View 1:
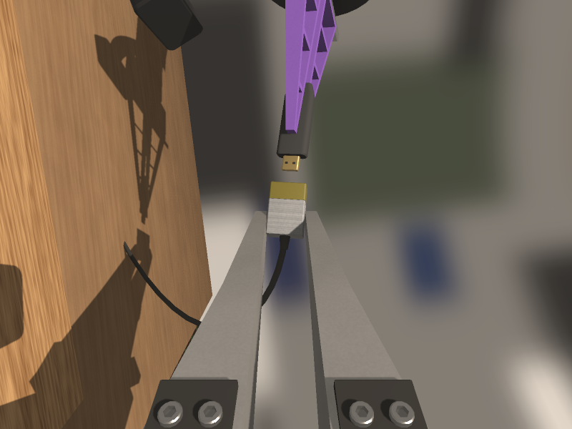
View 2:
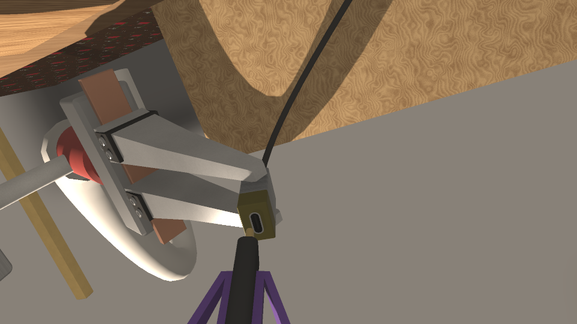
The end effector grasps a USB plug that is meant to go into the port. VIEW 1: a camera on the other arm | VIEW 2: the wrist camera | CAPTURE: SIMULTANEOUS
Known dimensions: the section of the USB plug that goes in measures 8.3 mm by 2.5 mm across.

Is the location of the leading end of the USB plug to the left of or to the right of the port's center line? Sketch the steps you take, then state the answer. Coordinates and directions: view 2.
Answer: Tip at (250, 236), port at (256, 223)
Gap along the axis ≈ 6.7 mm
Pushed straight in, it lands at (251, 223)
Its miss has a component of 4.8 px left
Scale that way ≈ 2.83 px/mm
Offset = 4.8 / 2.83 = 1.7 mm
Final answer: left
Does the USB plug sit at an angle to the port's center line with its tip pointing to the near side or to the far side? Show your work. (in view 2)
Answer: If it were straight, the USB plug would be seen about 41° from end-on
It's seen about 44° from end-on
Its back end leans 44 - 41 = 3° to the far side, so its tip points to the near side
Final answer: near side
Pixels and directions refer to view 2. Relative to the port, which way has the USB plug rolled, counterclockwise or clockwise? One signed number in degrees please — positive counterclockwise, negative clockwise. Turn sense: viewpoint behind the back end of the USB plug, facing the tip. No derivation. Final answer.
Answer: -10
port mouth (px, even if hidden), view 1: (289, 185)
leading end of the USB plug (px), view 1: (289, 170)
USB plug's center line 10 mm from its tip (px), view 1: (292, 150)
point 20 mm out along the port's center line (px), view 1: (292, 145)
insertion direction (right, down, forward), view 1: [-0.08, 0.97, -0.22]
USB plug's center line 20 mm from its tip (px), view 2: (244, 284)
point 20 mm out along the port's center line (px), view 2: (253, 264)
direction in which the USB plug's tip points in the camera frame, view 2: [0.00, -0.54, 0.84]
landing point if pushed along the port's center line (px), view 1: (288, 184)
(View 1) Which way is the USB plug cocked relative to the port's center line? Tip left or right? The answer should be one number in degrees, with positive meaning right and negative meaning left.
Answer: -3
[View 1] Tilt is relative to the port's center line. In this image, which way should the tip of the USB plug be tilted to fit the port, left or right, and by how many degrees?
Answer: Right, 3 degrees
